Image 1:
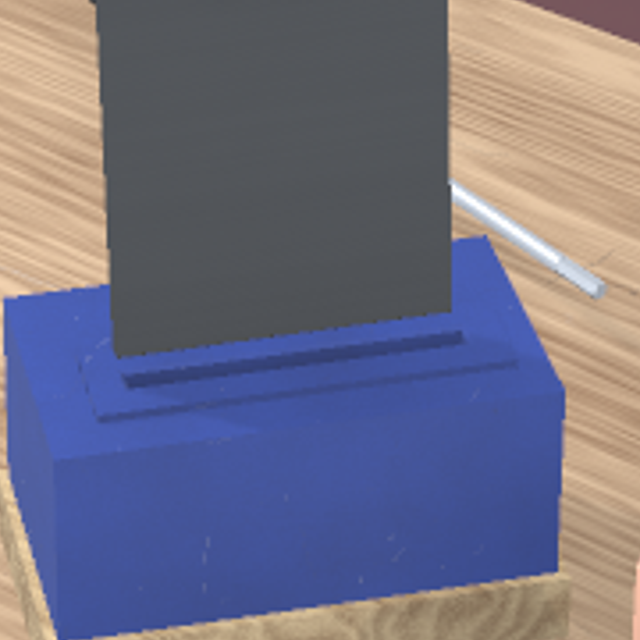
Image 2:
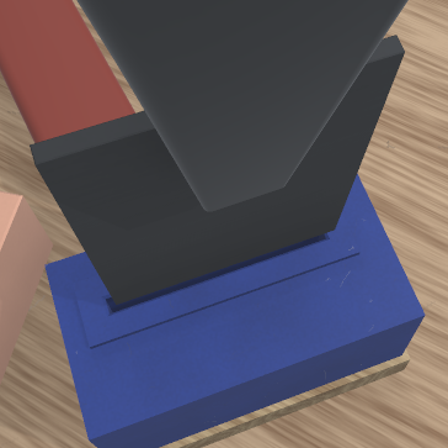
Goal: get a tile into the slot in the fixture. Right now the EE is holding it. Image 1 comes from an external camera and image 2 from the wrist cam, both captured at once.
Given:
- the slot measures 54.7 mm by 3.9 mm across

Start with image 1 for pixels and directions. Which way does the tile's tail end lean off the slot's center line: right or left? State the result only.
Left

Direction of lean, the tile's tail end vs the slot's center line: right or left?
Left

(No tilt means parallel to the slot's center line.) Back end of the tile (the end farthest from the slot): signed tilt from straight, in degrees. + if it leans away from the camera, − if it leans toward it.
6°

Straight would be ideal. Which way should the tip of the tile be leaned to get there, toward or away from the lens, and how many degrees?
Away from the lens, 6°

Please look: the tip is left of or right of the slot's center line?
Left

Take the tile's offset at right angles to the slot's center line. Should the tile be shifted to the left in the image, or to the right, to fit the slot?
It should be shifted to the right.

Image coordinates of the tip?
x=283, y=331

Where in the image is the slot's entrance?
x=296, y=356

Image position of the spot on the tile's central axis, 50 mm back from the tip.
x=274, y=44

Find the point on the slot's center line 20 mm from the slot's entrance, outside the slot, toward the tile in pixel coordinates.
x=297, y=251

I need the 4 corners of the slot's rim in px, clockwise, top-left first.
x=123, y=372, x=461, y=327, x=468, y=341, x=128, y=386

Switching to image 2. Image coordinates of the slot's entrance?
x=217, y=267

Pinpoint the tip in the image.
x=226, y=260

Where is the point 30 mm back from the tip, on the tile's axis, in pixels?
x=225, y=218

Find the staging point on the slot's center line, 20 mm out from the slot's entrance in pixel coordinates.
x=212, y=233

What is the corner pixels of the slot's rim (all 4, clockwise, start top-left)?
x=104, y=298, x=320, y=224, x=326, y=237, x=109, y=313

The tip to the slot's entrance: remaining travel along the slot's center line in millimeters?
4.6 mm

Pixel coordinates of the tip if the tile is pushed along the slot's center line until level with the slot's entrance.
x=226, y=267

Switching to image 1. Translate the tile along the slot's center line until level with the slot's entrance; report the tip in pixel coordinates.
x=282, y=355

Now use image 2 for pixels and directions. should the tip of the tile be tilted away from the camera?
no
